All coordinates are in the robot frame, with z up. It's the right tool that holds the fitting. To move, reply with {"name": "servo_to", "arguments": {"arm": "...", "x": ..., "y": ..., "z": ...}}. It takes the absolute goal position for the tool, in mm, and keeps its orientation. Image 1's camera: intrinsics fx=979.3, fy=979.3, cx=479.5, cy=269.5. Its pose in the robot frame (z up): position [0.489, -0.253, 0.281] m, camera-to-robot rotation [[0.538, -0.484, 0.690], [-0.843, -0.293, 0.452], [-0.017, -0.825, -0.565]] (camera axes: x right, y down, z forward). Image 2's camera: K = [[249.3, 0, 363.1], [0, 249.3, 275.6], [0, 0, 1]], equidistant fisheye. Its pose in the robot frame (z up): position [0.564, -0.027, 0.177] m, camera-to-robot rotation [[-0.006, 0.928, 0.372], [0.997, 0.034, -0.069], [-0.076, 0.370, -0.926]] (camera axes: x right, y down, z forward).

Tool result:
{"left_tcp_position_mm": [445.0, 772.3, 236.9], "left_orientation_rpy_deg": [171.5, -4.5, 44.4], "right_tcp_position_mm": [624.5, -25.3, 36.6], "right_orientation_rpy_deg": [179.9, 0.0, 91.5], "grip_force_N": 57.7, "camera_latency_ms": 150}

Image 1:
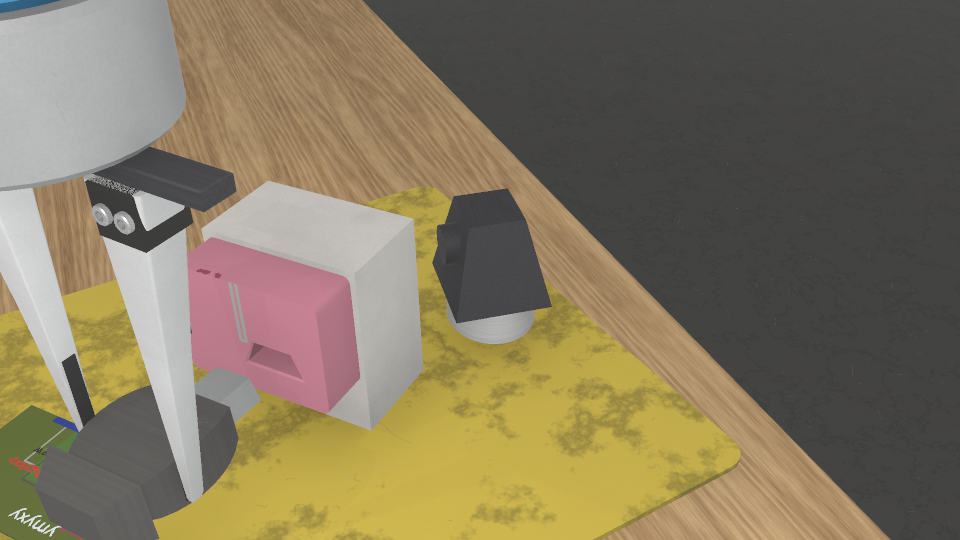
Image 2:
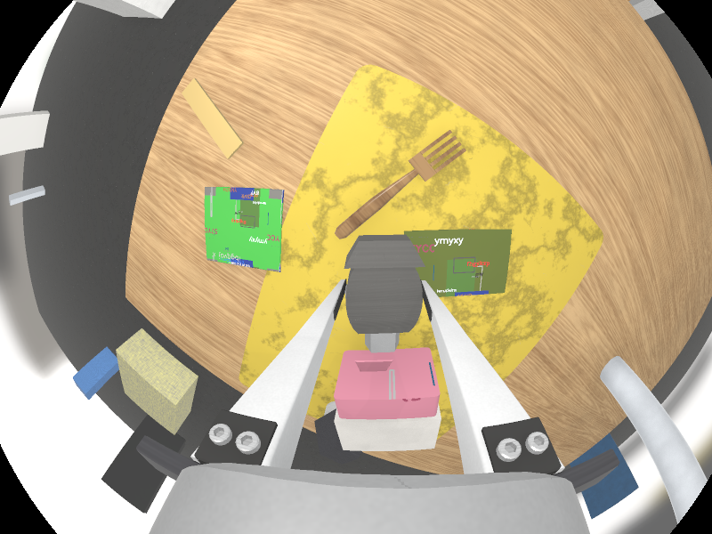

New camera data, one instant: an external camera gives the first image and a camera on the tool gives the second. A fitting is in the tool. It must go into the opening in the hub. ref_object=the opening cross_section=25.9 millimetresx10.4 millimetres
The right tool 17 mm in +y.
{"name": "servo_to", "arguments": {"arm": "right", "x": 624.5, "y": -8.3, "z": 36.6}}

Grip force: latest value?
57.7 N

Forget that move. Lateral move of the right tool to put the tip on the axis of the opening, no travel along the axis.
{"name": "servo_to", "arguments": {"arm": "right", "x": 625.1, "y": -32.1, "z": 38.7}}
